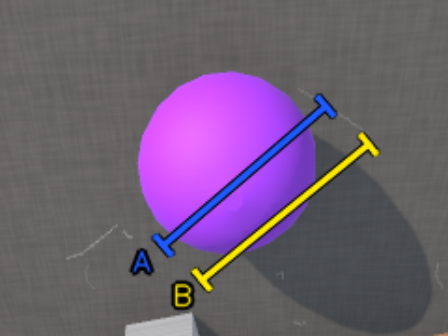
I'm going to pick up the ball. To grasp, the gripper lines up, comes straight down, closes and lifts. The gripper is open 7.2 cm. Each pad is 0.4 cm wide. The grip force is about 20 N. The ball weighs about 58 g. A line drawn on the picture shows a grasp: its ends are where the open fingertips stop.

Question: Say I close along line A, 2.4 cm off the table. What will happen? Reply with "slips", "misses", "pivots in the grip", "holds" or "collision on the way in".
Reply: holds
